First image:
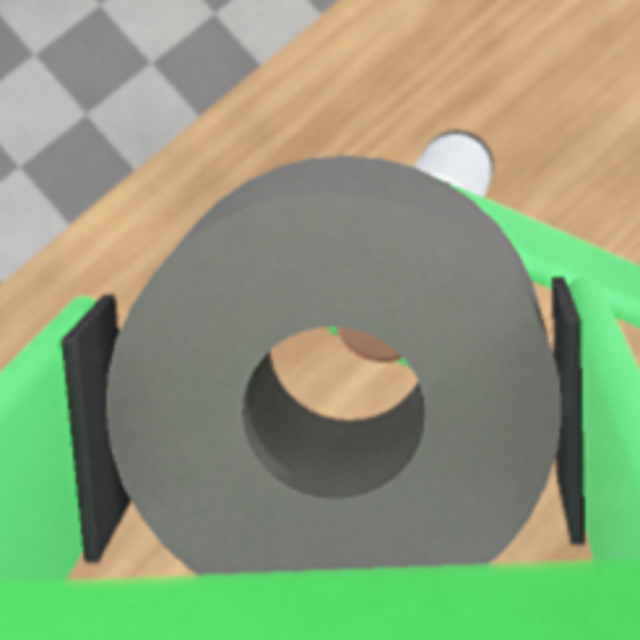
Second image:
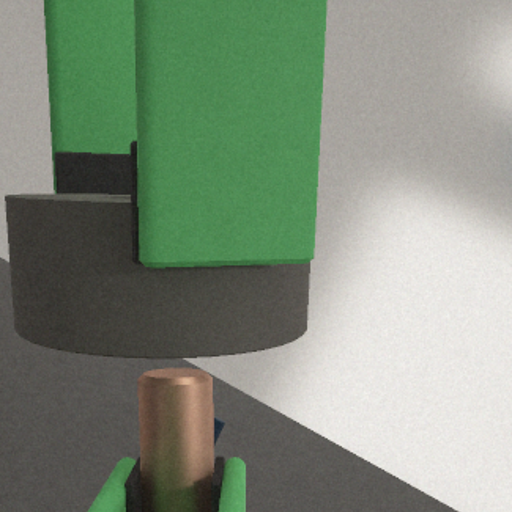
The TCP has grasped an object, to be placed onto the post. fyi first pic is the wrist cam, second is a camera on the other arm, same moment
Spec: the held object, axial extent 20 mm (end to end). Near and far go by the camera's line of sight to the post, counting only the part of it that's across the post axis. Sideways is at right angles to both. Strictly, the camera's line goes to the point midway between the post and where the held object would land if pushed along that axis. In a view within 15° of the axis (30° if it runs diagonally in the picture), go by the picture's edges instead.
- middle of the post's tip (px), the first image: (379, 319)
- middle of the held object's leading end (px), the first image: (348, 345)
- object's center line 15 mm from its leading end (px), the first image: (337, 395)
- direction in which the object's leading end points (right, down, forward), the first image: [0.00, -0.18, 0.98]
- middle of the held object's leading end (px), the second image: (164, 324)
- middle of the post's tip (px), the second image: (175, 372)
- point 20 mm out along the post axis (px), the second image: (172, 247)
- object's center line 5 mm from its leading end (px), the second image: (164, 293)
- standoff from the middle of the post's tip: 7.7 mm
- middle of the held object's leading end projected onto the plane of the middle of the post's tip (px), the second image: (165, 371)
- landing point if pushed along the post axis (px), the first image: (359, 325)
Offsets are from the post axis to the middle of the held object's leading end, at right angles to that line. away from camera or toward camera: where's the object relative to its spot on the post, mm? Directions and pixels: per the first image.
away from camera, 1.9 mm
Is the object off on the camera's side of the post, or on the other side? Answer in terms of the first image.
the other side
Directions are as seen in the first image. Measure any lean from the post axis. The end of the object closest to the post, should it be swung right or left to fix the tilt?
It should be swung right.
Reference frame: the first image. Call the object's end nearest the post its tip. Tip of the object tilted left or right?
Left
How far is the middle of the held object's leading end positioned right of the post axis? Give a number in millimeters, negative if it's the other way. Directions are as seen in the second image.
-1.6
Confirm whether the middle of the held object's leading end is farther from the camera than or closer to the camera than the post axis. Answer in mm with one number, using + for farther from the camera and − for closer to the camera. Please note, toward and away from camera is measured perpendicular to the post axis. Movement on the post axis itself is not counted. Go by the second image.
2.2
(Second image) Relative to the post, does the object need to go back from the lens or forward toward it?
Forward toward the lens, 2.2 mm.
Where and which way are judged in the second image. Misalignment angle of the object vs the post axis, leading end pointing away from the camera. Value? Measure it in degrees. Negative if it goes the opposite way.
6.3
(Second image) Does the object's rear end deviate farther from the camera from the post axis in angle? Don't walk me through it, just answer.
no
